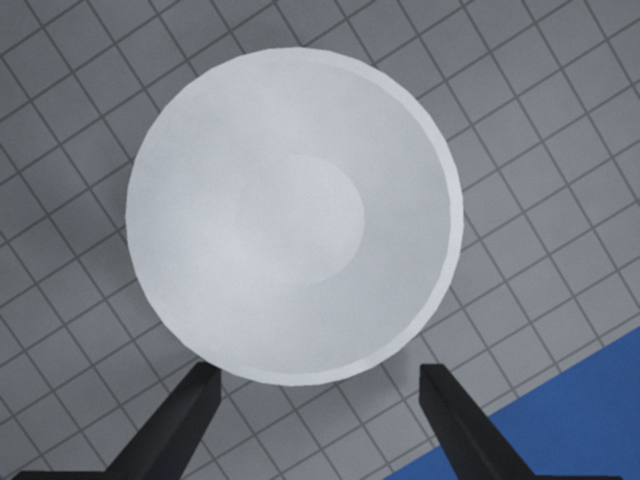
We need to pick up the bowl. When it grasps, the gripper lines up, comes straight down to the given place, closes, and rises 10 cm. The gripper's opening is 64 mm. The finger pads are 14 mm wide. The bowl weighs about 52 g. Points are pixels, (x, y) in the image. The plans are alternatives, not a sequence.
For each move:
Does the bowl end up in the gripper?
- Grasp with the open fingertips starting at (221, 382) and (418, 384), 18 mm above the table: No.
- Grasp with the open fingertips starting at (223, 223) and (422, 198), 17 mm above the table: No.
